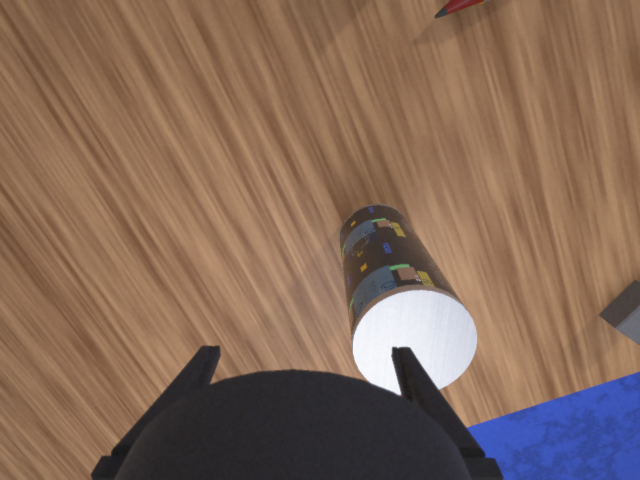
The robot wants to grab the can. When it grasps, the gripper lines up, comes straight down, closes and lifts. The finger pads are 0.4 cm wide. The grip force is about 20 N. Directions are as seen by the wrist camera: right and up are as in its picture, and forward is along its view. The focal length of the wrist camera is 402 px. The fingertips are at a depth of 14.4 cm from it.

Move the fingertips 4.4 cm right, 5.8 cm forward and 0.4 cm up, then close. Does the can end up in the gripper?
Yes

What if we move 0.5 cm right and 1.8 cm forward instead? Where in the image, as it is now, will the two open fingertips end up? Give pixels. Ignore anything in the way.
(245, 337) and (396, 338)

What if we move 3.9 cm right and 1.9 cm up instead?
(329, 295) and (500, 296)

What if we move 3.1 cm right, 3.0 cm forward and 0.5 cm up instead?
(310, 320) and (451, 321)

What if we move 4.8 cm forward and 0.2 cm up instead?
(245, 319) and (373, 319)
